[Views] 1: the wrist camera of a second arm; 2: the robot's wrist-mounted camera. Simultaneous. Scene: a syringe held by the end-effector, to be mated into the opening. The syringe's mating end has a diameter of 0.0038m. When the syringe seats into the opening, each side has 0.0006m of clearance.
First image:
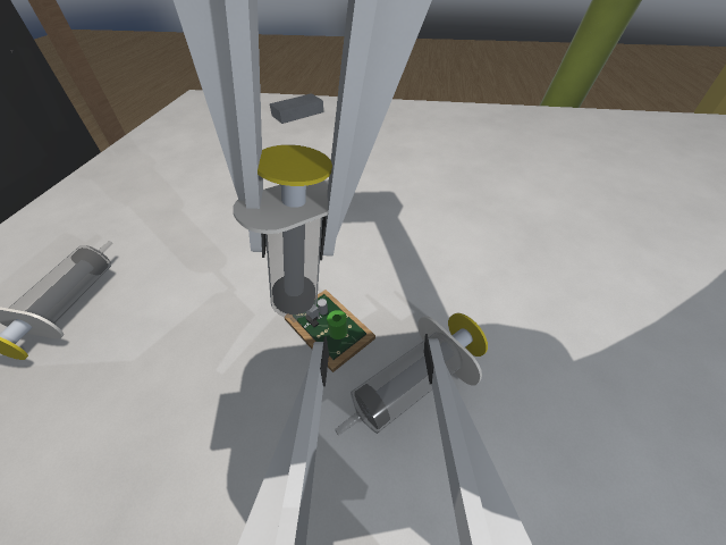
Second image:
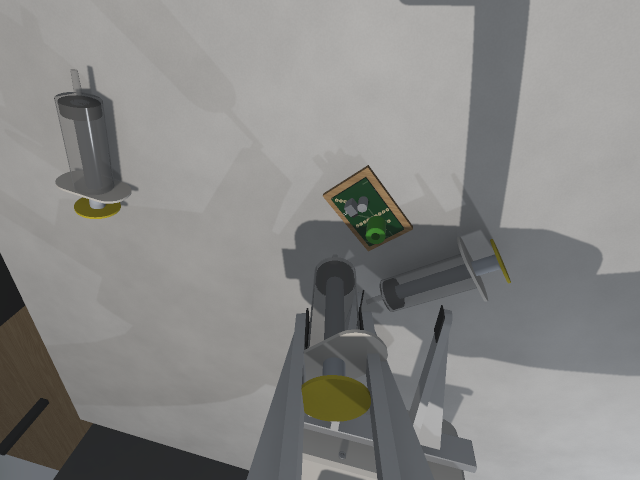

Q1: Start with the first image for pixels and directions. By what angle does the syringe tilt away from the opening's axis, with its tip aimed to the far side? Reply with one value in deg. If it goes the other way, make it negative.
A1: -0.6
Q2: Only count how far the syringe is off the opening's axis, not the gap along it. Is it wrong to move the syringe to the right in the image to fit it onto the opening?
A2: No
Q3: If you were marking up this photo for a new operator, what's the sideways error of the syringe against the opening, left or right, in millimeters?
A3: Left, 22 mm
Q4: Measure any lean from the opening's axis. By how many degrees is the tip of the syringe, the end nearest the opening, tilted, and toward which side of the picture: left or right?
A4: 8.5° to the left
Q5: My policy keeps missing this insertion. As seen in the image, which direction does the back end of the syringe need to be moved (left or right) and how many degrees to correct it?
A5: Left, 8.5 degrees
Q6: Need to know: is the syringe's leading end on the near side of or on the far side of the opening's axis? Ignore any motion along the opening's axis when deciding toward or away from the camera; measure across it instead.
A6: Near side
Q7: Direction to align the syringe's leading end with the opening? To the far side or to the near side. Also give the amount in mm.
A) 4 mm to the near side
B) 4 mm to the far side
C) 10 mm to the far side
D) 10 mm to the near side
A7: B
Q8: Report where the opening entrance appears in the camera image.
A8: (336,317)
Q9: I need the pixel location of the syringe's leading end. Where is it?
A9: (294,319)
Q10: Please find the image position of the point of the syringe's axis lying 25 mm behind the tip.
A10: (294,285)
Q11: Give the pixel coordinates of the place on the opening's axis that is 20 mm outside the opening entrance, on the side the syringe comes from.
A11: (334,294)
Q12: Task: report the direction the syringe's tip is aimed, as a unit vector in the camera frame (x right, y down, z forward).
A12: [-0.13, 0.72, 0.68]
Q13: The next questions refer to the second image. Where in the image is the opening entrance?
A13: (375,236)
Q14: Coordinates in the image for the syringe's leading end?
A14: (335,256)
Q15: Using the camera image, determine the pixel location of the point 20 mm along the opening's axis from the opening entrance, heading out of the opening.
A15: (373,259)
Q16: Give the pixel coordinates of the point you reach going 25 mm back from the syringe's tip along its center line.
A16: (334,287)
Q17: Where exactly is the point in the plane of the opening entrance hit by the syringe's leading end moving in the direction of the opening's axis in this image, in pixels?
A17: (338,244)
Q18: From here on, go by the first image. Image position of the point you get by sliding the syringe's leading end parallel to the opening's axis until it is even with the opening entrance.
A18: (297,332)
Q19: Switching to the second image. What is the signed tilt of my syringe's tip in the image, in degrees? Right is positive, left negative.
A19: -8.1°
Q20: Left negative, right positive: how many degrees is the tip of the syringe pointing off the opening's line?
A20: -8.1°
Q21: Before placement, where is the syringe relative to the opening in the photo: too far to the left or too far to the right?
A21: It's too far to the left.
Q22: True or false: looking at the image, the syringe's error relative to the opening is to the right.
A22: False
